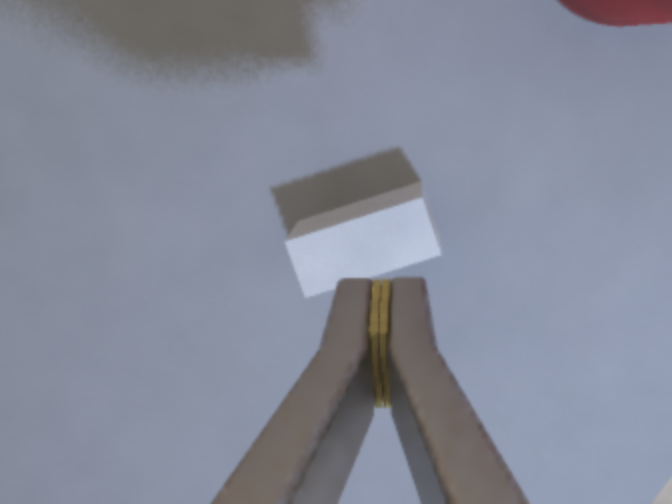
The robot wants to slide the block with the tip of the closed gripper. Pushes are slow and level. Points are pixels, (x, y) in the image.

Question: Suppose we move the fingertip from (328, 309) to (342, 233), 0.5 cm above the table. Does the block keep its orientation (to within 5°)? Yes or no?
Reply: No
